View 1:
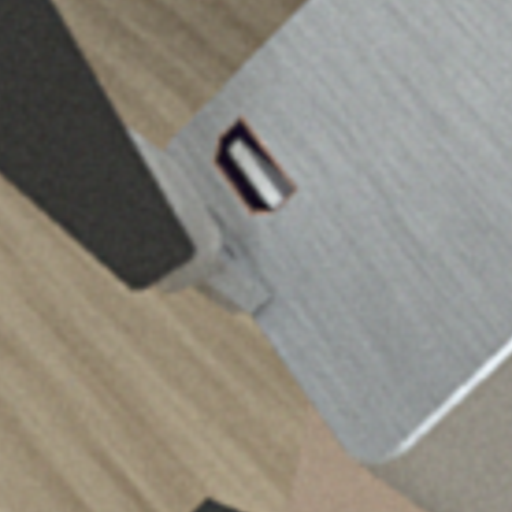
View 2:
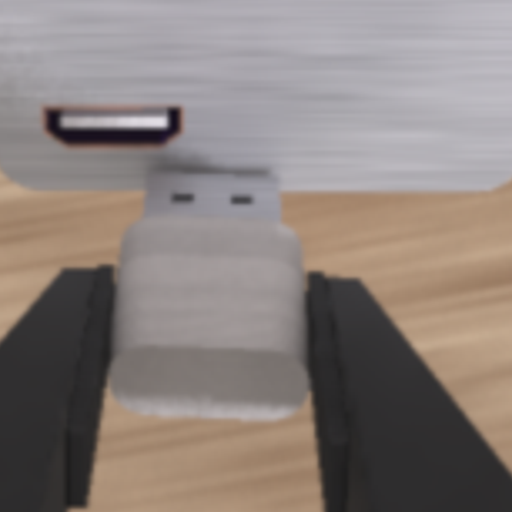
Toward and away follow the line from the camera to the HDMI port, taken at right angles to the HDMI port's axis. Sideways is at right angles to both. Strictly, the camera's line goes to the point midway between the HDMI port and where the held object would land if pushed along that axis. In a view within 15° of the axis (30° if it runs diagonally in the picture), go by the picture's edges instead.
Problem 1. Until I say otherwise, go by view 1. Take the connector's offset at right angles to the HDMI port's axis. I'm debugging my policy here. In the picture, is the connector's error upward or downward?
Downward

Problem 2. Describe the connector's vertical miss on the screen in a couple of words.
Too far down

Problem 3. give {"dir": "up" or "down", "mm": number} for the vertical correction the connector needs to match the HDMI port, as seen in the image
{"dir": "up", "mm": 9.2}

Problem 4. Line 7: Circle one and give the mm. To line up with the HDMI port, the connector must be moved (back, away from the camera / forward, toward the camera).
Back, away from the camera, 8.7 mm
